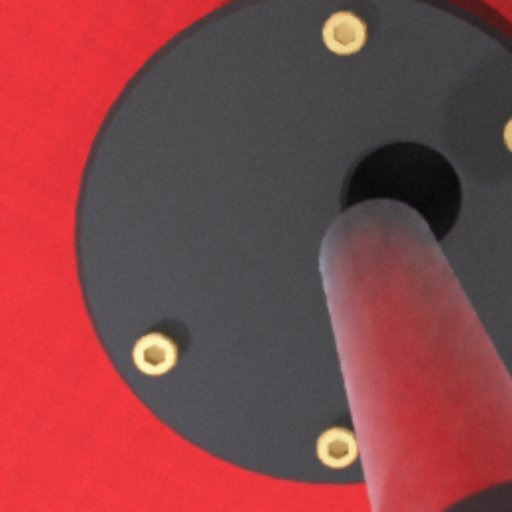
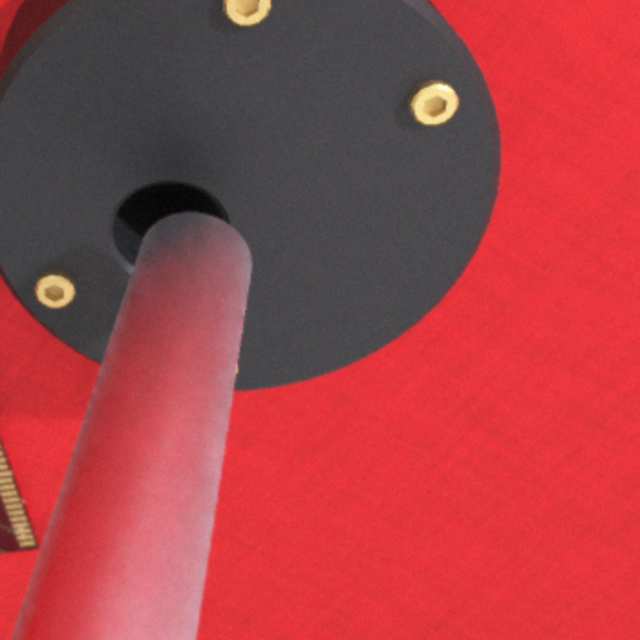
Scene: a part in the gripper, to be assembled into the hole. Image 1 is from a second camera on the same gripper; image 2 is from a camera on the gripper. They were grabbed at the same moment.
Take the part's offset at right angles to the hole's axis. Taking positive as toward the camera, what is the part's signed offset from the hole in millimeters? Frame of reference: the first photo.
-4.2 mm
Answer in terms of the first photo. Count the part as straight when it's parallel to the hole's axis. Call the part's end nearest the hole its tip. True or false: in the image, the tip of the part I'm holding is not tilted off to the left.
False
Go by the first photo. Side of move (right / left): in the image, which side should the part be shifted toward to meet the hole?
Right
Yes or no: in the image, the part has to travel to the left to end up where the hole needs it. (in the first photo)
No
